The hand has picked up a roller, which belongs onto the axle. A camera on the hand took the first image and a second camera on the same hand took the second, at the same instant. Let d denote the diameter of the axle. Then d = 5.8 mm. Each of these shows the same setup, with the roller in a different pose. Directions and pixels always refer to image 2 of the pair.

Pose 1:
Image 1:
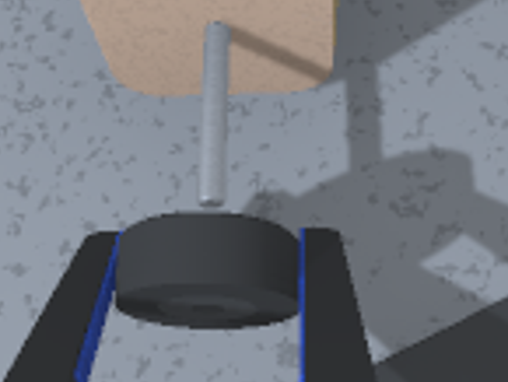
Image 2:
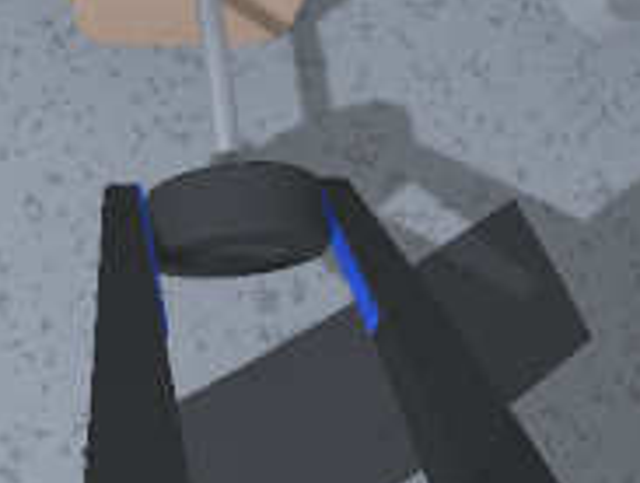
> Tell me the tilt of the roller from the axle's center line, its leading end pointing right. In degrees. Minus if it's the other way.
0.0
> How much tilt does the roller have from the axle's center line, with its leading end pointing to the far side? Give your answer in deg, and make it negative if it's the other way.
0.0
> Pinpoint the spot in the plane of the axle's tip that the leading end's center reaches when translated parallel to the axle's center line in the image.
(227, 155)

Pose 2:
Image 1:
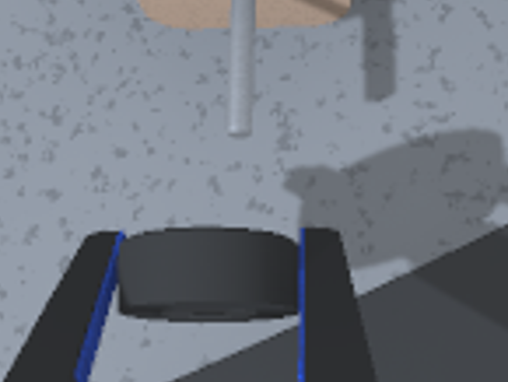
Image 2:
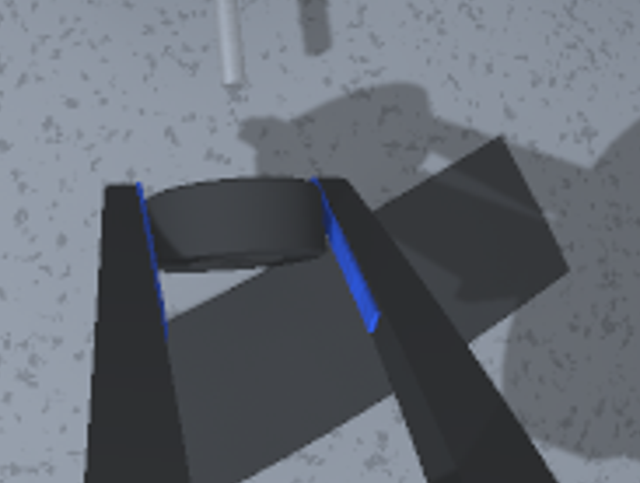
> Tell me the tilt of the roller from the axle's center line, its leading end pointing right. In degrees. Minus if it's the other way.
-0.8
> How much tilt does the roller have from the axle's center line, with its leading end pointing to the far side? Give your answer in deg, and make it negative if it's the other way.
-1.8
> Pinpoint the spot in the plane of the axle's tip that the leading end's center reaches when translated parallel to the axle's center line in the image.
(221, 71)
